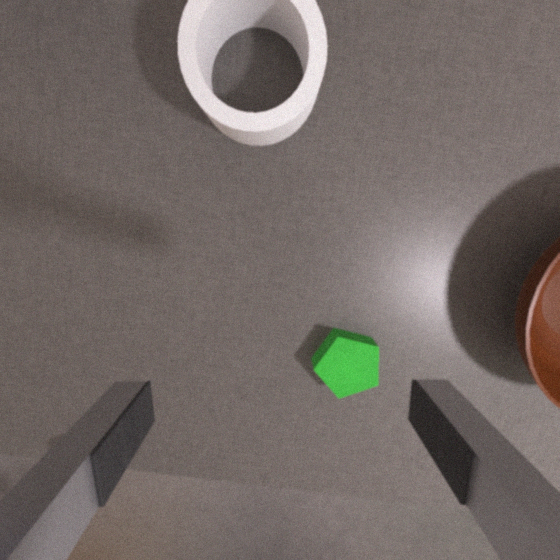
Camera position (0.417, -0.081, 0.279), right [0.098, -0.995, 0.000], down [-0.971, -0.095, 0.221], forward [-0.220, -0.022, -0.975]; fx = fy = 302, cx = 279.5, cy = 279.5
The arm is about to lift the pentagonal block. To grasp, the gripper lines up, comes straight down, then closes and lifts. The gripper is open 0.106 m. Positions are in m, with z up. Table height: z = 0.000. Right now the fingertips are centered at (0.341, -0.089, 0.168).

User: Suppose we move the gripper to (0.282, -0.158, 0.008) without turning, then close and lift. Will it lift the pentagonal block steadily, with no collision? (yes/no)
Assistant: yes

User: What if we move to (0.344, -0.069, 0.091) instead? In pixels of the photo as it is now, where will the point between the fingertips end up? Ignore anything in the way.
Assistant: (250, 321)

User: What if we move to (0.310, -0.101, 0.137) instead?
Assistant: (296, 417)

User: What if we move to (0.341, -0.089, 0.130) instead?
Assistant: (280, 356)

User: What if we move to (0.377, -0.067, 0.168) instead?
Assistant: (232, 312)
